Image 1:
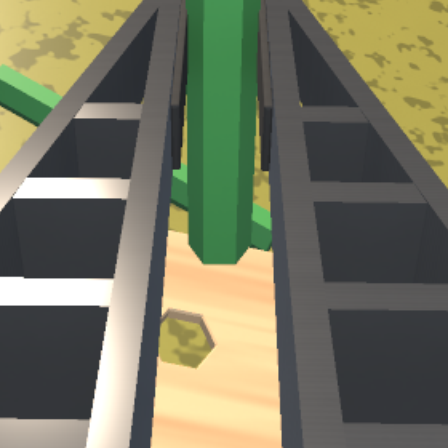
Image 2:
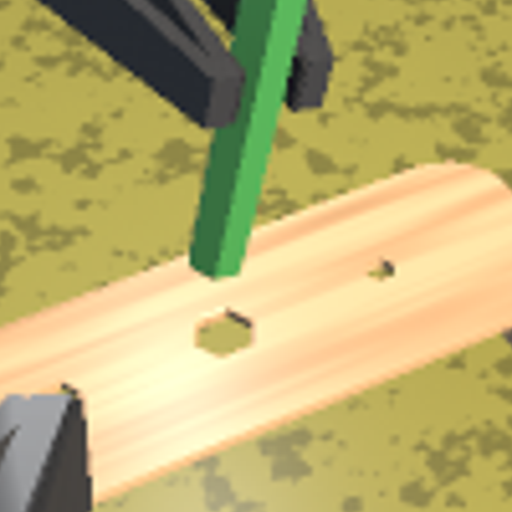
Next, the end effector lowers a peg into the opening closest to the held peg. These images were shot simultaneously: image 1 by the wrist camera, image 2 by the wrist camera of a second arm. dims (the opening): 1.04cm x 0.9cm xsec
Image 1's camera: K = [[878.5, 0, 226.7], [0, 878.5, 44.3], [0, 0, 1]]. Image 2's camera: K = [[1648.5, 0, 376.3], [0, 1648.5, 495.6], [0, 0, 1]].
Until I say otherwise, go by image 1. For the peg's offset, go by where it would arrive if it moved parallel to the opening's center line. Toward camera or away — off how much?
3.2 mm away from the camera.
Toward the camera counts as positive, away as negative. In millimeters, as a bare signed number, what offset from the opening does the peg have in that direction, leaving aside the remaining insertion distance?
-3.2
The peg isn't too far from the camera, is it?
Yes, it is.
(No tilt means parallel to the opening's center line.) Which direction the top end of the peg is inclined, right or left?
It is inclined to the left.
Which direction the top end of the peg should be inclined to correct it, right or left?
It should be inclined to the right.
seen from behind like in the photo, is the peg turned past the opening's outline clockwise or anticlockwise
anticlockwise
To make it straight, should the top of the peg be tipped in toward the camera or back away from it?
It should be tipped 3 degrees in toward the camera.
